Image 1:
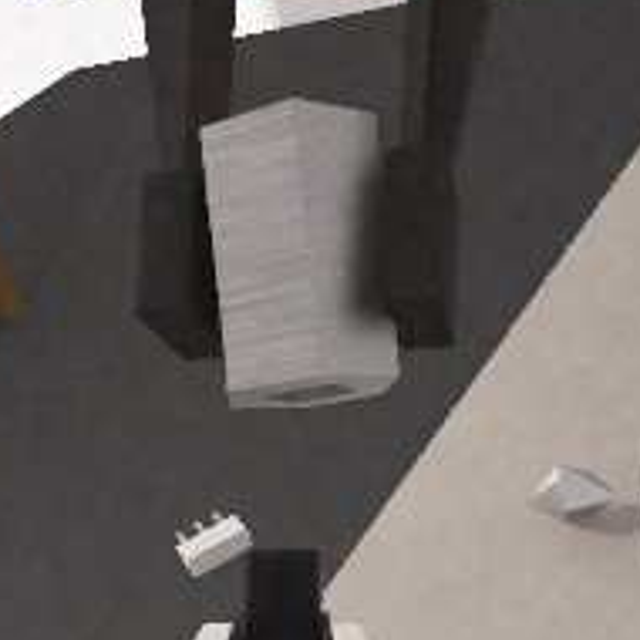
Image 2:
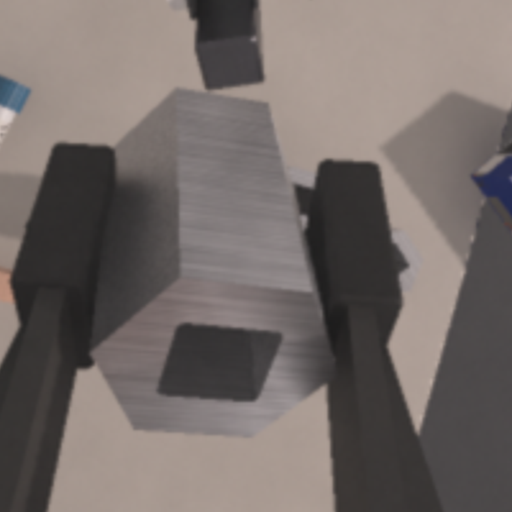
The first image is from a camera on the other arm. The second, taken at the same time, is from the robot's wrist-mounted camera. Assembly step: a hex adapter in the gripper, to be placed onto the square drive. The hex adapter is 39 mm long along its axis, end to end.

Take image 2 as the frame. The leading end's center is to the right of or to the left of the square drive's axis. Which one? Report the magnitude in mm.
left, 4.4 mm
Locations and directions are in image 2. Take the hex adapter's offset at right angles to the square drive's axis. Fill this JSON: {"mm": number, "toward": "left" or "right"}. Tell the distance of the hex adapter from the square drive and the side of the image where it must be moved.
{"mm": 4.4, "toward": "right"}
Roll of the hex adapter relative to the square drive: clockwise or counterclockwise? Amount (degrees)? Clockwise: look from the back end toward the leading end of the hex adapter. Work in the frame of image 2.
clockwise, 25.2 deg
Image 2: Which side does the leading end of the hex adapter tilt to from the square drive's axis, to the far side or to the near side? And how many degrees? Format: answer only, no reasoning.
far side, 7.8 deg
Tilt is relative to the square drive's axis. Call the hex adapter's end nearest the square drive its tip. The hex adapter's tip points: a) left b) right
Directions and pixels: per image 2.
a
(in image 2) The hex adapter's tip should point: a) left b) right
b
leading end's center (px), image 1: [311, 394]
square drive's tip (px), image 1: [284, 552]
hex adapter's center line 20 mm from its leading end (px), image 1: [298, 268]
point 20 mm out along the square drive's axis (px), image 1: [285, 431]
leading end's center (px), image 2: [203, 159]
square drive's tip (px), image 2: [229, 67]
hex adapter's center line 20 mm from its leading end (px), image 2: [210, 245]
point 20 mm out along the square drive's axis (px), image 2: [229, 136]
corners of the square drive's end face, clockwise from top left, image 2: [198, 50], [251, 42], [260, 83], [209, 90]
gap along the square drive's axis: 25.9 mm
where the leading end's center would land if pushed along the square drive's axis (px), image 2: [208, 65]
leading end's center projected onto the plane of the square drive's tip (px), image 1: [309, 551]
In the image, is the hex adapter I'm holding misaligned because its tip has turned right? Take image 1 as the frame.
Yes
